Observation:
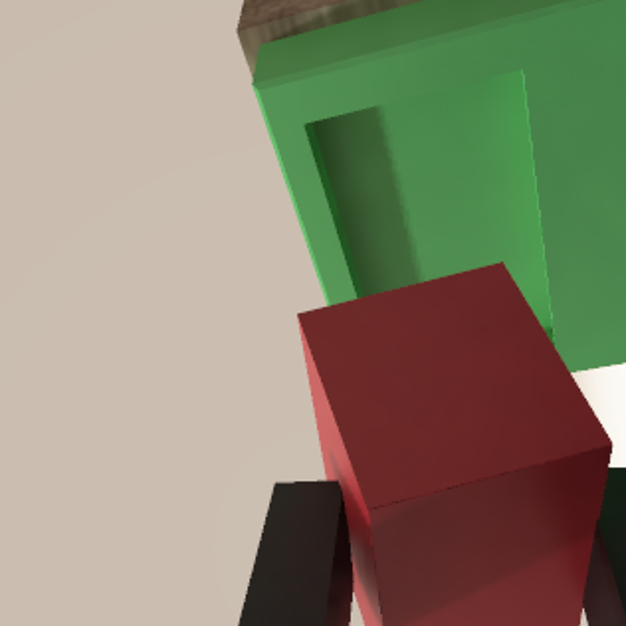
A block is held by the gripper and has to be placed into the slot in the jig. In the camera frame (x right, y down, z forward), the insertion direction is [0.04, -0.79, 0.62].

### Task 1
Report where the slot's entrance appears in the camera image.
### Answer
x=442, y=251
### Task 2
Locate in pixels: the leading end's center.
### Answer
x=409, y=419
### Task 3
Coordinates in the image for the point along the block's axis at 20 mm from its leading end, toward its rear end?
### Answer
x=448, y=512
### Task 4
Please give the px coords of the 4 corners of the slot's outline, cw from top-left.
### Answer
x=303, y=124, x=522, y=69, x=556, y=354, x=383, y=384
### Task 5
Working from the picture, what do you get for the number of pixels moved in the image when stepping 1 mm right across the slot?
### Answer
5.6
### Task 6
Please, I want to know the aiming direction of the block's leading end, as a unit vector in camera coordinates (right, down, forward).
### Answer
[-0.24, -0.76, 0.60]
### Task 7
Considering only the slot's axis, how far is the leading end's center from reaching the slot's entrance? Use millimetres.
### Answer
37.5 mm
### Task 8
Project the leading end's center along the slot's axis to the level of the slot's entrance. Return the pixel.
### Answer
x=407, y=275
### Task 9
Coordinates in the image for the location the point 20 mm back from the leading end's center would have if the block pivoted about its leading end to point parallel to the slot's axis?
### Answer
x=409, y=516
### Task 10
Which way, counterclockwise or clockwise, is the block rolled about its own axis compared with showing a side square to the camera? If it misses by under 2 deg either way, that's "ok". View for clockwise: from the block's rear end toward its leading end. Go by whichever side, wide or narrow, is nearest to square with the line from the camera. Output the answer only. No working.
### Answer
clockwise
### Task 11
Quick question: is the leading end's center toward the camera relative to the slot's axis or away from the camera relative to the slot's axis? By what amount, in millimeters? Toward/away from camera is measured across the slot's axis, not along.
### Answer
4.7 mm away
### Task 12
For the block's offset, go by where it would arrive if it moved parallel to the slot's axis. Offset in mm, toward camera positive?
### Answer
-4.7 mm
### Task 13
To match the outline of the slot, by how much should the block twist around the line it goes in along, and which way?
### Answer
Anticlockwise, 9.0°.
